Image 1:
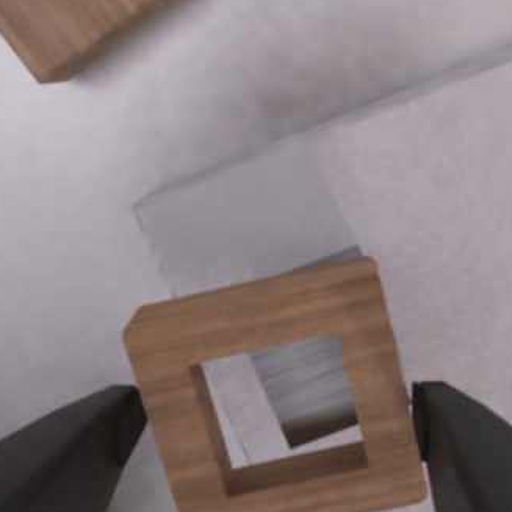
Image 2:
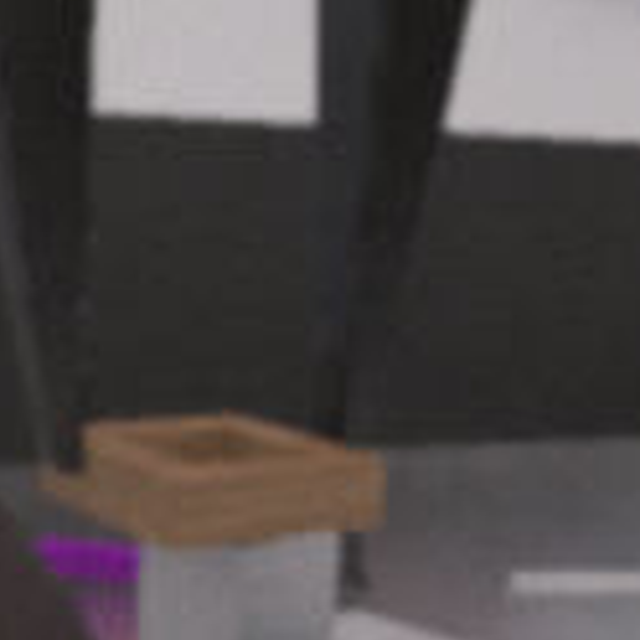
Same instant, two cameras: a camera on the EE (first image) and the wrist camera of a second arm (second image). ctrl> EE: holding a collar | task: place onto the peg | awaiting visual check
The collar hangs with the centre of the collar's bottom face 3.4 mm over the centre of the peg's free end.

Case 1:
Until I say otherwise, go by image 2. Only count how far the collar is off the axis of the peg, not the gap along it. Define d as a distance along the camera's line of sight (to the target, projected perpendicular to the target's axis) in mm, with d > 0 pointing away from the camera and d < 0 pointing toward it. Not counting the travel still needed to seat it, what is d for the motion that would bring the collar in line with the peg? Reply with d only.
4.7
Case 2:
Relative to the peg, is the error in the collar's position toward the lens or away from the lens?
Toward the lens
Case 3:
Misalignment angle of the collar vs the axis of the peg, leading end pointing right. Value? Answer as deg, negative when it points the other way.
-1
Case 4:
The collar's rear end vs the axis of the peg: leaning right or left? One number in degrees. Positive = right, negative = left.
1
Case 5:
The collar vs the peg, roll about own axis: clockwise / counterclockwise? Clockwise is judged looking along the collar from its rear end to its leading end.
Clockwise
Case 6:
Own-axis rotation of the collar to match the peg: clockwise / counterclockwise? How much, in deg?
8° counterclockwise
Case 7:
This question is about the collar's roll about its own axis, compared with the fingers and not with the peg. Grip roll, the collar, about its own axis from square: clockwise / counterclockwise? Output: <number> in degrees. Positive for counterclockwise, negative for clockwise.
12
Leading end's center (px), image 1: (282, 392)
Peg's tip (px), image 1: (326, 369)
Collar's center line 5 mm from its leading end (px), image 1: (281, 406)
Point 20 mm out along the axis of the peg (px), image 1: (326, 419)
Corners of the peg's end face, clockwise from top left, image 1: (238, 333), (365, 285), (412, 404), (290, 449)
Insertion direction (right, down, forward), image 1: [-0.03, -0.28, 0.96]
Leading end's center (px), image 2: (205, 506)
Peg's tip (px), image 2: (239, 524)
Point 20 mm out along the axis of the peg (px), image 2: (245, 387)
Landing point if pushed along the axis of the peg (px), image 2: (204, 530)
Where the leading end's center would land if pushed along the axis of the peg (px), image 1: (283, 384)
